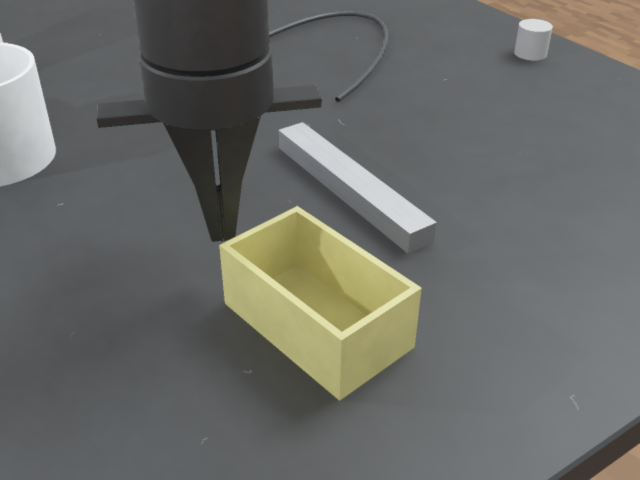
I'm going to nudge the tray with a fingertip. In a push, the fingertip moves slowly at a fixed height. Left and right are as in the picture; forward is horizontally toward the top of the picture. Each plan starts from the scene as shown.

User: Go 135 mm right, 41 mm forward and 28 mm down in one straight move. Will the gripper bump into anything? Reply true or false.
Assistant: true

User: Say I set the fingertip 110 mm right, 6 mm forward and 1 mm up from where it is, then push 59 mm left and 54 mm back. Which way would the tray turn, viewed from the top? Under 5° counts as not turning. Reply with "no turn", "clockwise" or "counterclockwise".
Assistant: no turn

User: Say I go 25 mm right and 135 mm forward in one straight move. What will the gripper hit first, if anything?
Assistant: Nothing
